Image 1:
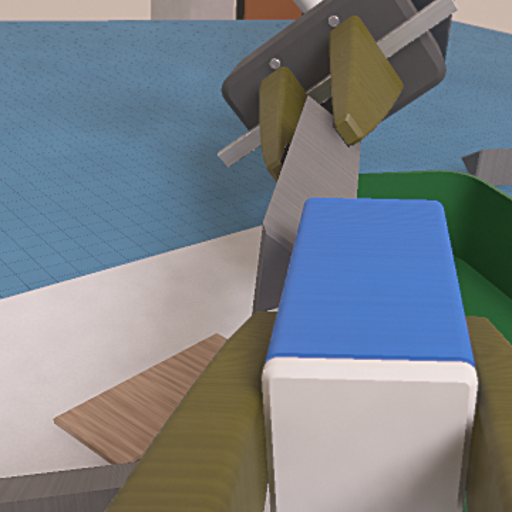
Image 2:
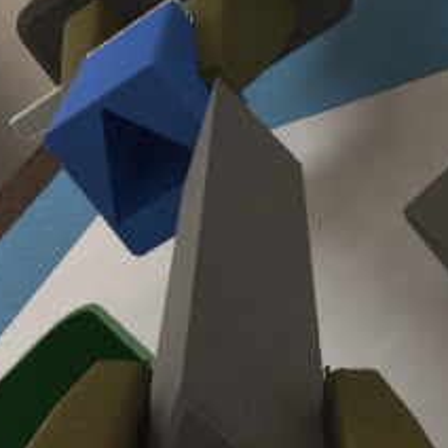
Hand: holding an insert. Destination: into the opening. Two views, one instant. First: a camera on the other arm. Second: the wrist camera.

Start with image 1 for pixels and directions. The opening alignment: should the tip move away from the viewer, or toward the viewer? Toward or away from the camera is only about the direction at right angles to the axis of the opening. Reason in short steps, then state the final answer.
Image 1: tip at (287, 278), opening at (371, 268)
Image 2: tip at (234, 141), opening at (144, 165)
Let g be the gap along the axis, d the offset away from image 1's camera, and s the offset to the right in image 1
s ≈ -18.7 mm
In image 1 it looks -2.7 mm out along the axis: 0.48 g - 0.87 d - 0.11 s = -2.7
In image 2 it looks -9.5 mm out along the axis: 0.38 g + 0.51 d + 0.78 s = -9.5
Solving: g = 3.5 mm, d = 7.4 mm
Answer: toward
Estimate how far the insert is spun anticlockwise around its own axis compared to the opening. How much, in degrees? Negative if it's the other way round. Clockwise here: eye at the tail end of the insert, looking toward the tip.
-21
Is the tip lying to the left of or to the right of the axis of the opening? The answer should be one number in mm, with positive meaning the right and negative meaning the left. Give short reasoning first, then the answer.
Tip at (287, 278), opening at (371, 268)
Gap along the axis ≈ 3.4 mm
Pushed straight in, it lands at (285, 285)
Its miss has a component of 83.1 px to the left
Scale that way ≈ 4.45 px/mm
Offset = 83.1 / 4.45 = 18.7 mm
Answer: -18.7
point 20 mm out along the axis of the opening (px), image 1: (372, 230)
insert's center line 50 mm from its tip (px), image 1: (307, 195)
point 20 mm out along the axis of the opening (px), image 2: (135, 203)
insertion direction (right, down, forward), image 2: [0.01, -0.49, 0.87]
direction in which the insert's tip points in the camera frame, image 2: [0.01, -0.49, 0.87]
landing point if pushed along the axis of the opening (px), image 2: (234, 136)
